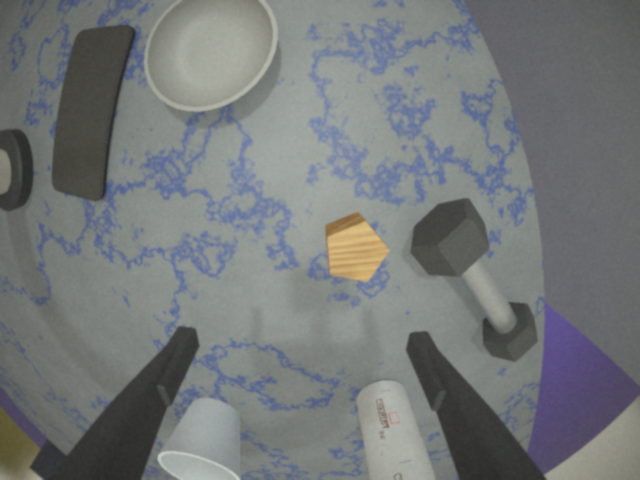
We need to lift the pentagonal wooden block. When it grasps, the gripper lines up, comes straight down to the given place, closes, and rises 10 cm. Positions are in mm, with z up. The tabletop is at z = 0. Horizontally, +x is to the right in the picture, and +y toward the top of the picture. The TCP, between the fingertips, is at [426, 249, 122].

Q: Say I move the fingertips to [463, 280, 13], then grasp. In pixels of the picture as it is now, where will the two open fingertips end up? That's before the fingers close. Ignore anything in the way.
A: [299, 200] and [412, 205]

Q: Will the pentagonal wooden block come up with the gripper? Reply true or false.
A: false

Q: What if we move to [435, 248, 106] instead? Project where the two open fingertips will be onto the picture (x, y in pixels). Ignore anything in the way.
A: [229, 318] and [414, 319]

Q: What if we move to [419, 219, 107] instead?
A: [209, 367] and [375, 372]
